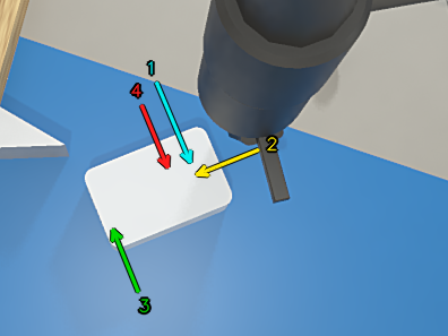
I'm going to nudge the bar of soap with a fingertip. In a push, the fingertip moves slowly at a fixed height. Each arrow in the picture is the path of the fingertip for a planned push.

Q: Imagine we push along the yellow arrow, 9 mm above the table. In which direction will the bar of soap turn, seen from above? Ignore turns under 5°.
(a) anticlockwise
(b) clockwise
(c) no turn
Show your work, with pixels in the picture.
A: The push goes from (257, 150) to (197, 174).
In the picture, it goes mostly left.
The center of mass is at (157, 190).
The push's line passes through the center of mass.
Pushing left, through the center of mass, slides it with almost no turn.
Answer: c
